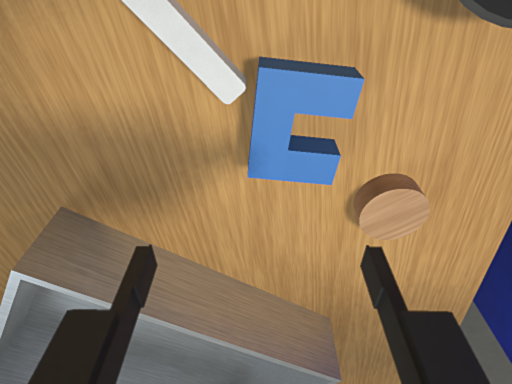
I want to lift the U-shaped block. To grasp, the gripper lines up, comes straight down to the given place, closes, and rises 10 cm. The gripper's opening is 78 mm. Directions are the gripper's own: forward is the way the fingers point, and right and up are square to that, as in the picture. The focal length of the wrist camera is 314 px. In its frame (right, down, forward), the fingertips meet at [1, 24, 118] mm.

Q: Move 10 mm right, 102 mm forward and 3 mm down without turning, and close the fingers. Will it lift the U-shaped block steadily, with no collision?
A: No.

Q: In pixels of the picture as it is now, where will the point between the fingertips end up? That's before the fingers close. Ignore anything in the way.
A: [273, 135]

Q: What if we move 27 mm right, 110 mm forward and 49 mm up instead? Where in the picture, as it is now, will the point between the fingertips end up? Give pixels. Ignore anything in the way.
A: [308, 44]

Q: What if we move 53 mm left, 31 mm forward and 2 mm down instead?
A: [143, 206]

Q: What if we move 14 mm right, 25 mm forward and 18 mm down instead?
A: [288, 239]

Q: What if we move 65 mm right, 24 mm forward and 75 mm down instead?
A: [371, 310]
